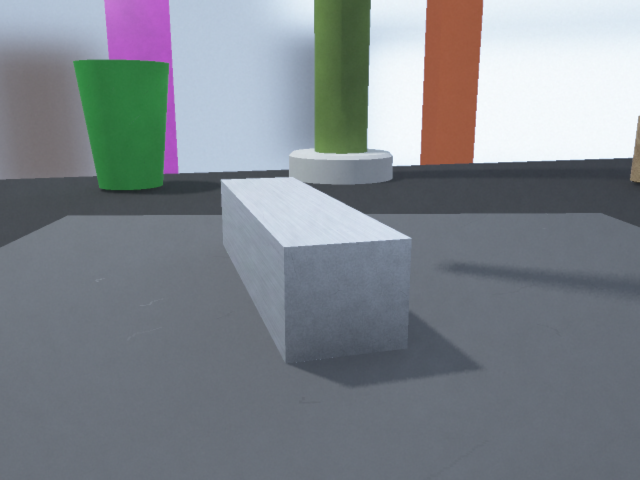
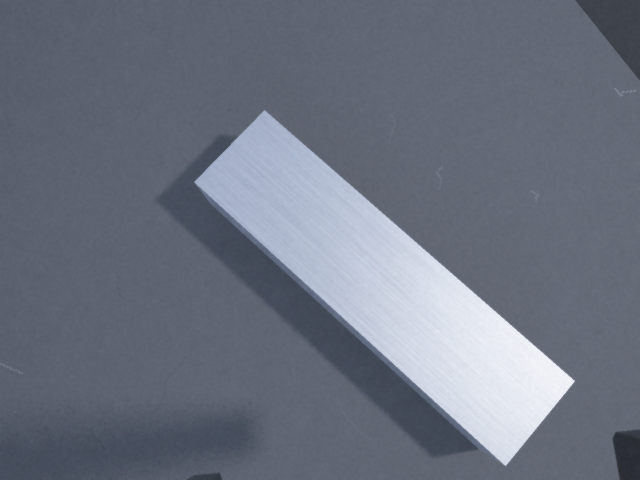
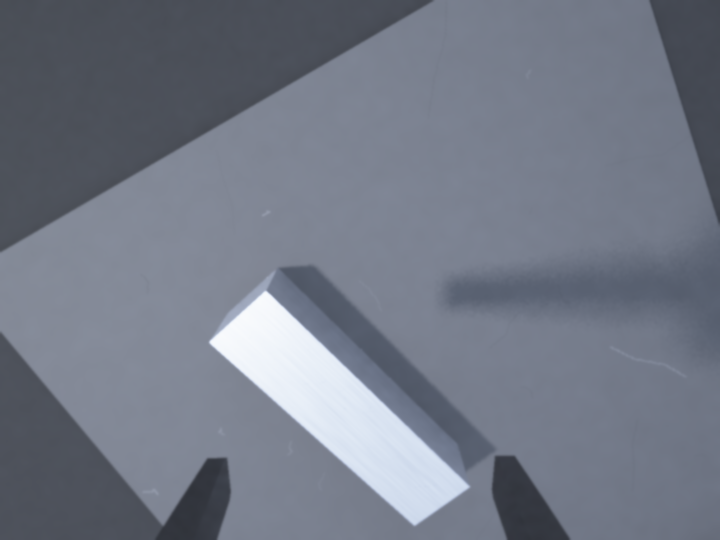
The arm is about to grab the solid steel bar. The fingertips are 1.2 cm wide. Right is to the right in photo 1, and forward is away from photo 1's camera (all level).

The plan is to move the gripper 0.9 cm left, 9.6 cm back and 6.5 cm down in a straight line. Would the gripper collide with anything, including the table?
No
